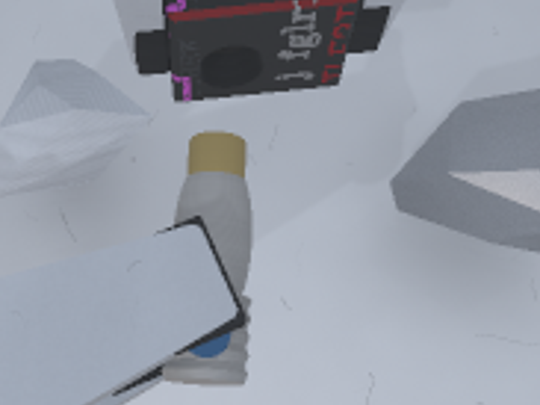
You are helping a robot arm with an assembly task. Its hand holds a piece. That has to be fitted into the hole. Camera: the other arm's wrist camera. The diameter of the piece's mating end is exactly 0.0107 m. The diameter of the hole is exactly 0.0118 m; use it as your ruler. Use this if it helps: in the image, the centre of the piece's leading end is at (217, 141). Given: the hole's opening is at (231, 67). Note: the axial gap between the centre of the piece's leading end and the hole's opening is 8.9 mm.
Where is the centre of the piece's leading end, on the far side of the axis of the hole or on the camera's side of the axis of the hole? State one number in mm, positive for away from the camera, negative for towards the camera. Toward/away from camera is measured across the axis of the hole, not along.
9
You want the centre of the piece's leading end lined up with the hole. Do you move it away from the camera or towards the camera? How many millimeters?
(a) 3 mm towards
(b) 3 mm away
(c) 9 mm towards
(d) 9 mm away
c
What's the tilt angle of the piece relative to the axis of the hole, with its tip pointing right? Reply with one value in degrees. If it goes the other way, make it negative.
11
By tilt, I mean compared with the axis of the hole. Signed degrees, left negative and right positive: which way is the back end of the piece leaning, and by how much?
-11°
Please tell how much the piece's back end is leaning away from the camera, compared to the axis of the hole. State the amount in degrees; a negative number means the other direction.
10
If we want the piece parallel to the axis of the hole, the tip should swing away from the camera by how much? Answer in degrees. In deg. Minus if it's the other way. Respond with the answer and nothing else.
10
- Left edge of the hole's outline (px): (198, 73)
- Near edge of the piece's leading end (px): (215, 131)
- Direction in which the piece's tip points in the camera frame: [0.06, -0.99, 0.11]
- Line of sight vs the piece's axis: 69°
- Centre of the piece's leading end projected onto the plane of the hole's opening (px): (212, 100)
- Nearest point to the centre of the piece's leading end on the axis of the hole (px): (237, 111)
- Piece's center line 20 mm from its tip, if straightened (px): (230, 240)
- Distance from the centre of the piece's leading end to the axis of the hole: 10 mm
